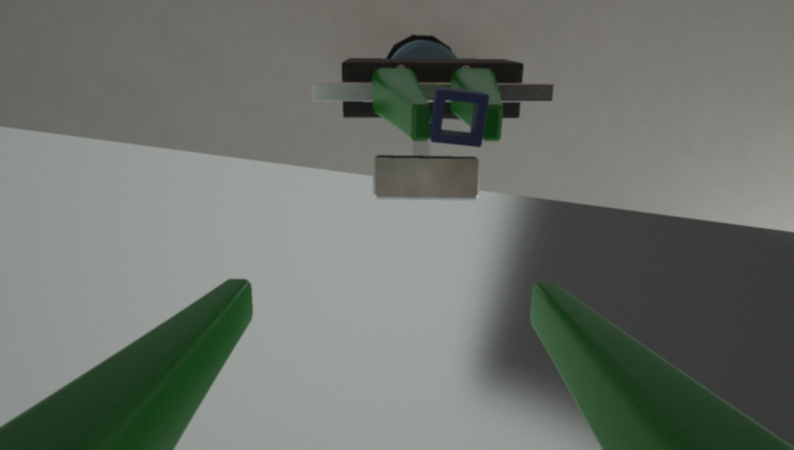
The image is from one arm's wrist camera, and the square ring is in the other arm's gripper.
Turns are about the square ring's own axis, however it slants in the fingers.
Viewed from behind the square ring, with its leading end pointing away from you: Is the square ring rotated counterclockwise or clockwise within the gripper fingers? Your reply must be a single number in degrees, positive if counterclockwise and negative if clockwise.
6
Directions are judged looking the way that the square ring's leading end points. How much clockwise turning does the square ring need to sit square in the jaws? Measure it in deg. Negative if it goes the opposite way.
6
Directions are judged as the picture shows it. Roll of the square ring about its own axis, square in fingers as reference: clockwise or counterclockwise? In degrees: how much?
Clockwise, 6°
